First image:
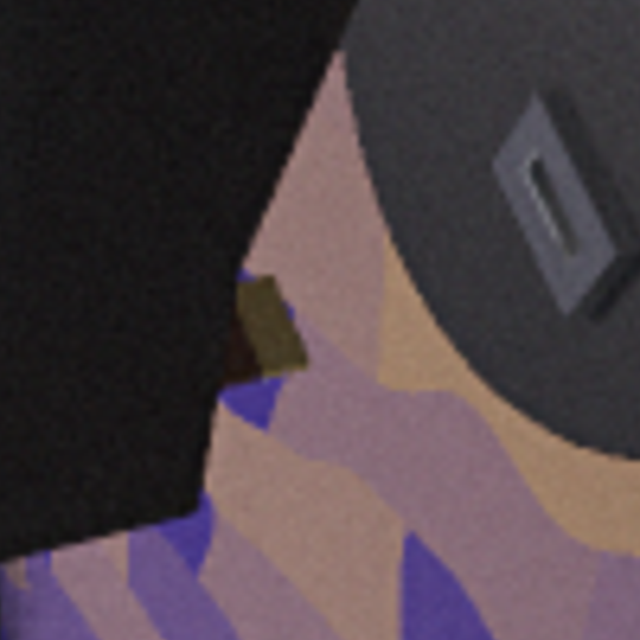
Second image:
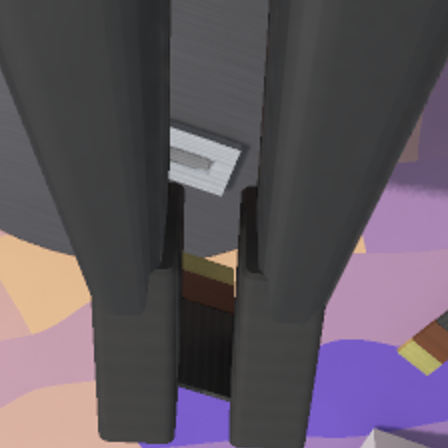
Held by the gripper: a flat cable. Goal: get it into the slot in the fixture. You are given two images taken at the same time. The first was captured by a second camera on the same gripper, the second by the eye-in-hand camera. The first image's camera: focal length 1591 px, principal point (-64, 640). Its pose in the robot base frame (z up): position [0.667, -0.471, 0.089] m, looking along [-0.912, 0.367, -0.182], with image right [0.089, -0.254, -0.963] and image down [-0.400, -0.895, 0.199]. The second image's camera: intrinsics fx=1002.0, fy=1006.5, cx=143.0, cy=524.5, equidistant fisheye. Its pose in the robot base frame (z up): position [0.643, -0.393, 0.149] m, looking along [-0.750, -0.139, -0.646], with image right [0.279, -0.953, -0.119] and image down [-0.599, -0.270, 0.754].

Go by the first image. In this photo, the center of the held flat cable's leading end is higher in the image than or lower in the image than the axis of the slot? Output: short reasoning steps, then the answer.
Leading end at (290, 321), slot at (550, 206)
Gap along the axis ≈ 24.9 mm
Pushed straight in, it lands at (574, 270)
Its miss has a component of 67.3 px toward the bottom of the picture
Scale that way ≈ 12.56 px/mm
Offset = 67.3 / 12.56 = 5.4 mm
=> Lower

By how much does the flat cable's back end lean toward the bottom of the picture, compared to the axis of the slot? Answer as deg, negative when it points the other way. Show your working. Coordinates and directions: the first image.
Leading end at (290, 321)
10 mm back along its center line: (171, 348)
If it were straight, that would be at (169, 342)
The difference has a component of 6.0 px toward the bottom of the picture
At about 13.19 px/mm, that's 6.0 / 13.19 = 0.5 mm
Its back end leans asin(0.5 / 10) = 3° that way, so its leading end points toward the top of the picture
=> +3

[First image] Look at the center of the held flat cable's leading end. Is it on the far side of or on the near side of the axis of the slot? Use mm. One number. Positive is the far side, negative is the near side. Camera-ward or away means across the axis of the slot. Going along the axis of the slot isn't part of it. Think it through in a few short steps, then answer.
The first image: leading end at (290, 321), slot at (550, 206)
The second image: leading end at (204, 262), slot at (182, 157)
Let g be the gap along the axis, d the offset away from the first image's camera, and s the offset downward in the first image
s ≈ 5.4 mm
In the first image it looks 19.4 mm out along the axis: 0.84 g + 0.55 d - 0.01 s = 19.4
In the second image it looks 5.6 mm across the axis (right is positive): -0.65 d + 0.76 s = 5.6
Solving: g = 24.7 mm, d = -2.3 mm
=> -2.3

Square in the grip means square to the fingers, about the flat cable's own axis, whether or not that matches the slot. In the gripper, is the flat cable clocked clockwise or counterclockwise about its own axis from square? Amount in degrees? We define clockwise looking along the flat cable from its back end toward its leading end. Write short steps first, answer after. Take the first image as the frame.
Across its leading end, its midline runs from (270, 277) to (310, 365)
Square in the fingers, that would run from (266, 289) to (314, 354)
So it's rolled about 19° clockwise
=> Clockwise, 19°
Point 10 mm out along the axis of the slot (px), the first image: (440, 225)
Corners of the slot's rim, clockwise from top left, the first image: (534, 153), (579, 245), (567, 260), (523, 170)
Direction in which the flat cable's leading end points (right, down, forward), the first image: [0.95, -0.25, 0.19]
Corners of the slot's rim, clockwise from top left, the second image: (155, 142), (212, 161), (208, 172), (151, 153)
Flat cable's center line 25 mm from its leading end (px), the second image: (198, 385)
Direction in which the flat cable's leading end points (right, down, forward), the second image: [0.07, -0.77, 0.63]
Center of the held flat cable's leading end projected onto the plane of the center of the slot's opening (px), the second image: (216, 173)
